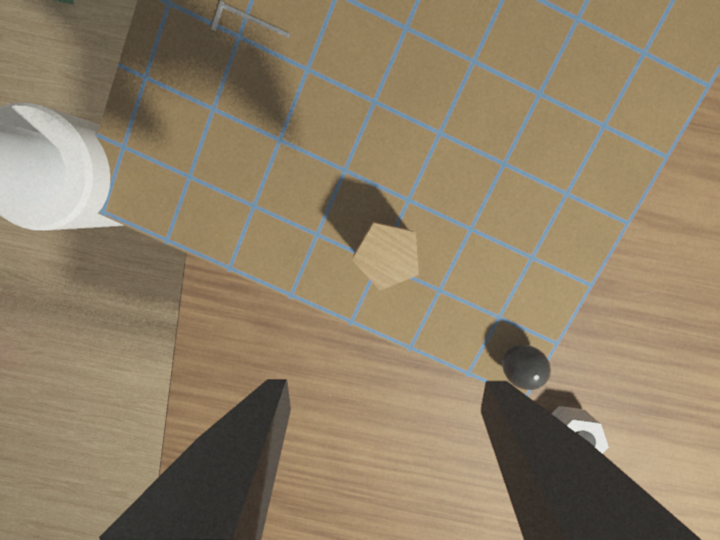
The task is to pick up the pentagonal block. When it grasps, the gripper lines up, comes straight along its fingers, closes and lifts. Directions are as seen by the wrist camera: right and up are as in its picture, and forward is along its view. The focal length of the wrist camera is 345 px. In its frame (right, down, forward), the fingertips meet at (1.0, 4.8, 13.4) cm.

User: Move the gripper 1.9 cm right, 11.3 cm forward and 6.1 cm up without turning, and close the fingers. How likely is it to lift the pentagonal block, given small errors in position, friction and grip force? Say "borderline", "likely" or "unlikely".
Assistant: likely

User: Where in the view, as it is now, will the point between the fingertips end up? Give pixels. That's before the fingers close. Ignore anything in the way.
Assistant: (399, 252)

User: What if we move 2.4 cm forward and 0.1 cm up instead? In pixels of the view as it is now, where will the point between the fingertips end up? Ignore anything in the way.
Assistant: (381, 373)

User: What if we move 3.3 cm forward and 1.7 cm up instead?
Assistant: (380, 335)
